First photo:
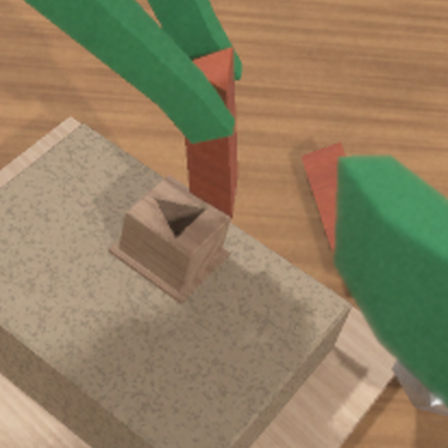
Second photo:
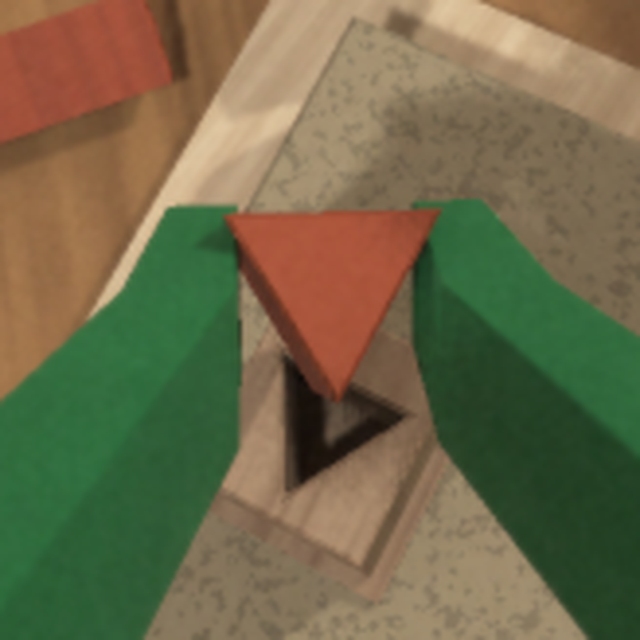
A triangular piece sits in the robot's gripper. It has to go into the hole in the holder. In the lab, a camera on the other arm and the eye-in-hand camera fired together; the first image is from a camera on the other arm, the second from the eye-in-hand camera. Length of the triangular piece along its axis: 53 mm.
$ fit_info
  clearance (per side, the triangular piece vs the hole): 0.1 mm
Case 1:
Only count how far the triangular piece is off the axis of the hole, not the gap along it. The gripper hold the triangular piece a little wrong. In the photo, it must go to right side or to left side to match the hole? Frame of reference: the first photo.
Left side

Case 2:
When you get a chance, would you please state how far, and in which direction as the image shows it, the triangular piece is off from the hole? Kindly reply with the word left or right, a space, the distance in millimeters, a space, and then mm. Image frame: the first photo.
right 9.6 mm

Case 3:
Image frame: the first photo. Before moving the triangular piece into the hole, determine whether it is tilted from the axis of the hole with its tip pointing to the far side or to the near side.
far side

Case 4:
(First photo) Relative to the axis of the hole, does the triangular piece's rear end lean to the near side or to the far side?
near side

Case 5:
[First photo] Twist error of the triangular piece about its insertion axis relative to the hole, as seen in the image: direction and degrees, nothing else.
counterclockwise 29°

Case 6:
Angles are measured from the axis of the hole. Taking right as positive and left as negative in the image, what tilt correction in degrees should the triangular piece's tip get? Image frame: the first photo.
-11°

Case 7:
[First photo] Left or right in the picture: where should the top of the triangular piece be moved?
Right
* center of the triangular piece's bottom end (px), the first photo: (220, 196)
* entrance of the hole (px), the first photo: (179, 213)
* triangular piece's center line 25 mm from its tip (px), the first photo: (216, 138)
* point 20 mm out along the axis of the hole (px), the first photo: (191, 165)
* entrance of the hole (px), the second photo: (324, 419)
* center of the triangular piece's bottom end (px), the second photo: (310, 304)
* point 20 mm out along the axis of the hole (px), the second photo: (305, 382)
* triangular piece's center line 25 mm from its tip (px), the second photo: (319, 293)
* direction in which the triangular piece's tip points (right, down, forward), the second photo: [0.00, 0.14, 0.99]
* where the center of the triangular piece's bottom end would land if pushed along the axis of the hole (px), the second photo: (319, 328)
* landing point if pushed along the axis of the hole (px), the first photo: (213, 220)

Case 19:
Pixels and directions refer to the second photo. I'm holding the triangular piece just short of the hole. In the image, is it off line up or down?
up

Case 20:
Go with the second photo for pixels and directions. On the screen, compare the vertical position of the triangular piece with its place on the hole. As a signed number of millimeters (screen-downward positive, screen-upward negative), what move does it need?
+9.6 mm
